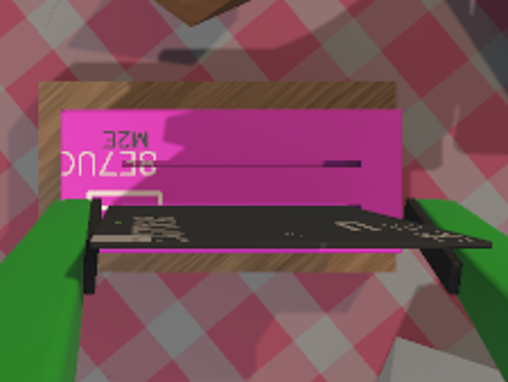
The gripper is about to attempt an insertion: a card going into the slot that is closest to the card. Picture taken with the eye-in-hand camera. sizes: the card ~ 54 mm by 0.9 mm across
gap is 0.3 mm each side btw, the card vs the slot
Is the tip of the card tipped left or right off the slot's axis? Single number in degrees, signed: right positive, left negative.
-0.3

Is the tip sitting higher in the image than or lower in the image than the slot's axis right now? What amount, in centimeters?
0.0 cm

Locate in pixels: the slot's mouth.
(241, 207)

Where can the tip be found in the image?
(227, 207)

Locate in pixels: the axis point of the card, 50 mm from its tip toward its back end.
(256, 224)

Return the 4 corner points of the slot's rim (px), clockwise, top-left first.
(125, 204), (357, 204), (357, 210), (125, 210)

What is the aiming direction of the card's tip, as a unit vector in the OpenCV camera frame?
[-0.01, 0.01, 1.00]

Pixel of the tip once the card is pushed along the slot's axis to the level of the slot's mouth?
(227, 206)

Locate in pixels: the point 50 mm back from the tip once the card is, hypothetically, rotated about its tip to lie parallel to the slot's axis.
(255, 225)
